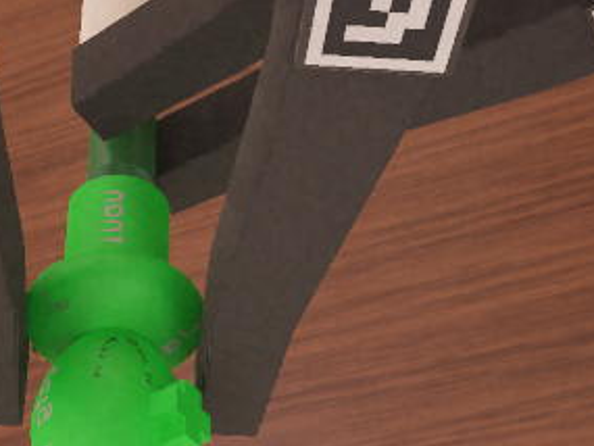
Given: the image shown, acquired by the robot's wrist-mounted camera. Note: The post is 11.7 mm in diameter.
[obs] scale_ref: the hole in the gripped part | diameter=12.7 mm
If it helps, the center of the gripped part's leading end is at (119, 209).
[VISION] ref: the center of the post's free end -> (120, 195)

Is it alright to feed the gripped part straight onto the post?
Yes. It's lined up and straight, so push it straight on.
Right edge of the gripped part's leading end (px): (169, 212)
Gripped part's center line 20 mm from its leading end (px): (115, 301)
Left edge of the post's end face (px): (97, 193)
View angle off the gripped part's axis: 47.2°
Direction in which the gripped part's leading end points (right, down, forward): [0.00, -0.81, 0.59]
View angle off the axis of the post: 46.6°
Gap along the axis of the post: 3.3 mm
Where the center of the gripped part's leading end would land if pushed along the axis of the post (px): (120, 195)
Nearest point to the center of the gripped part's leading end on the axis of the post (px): (119, 209)
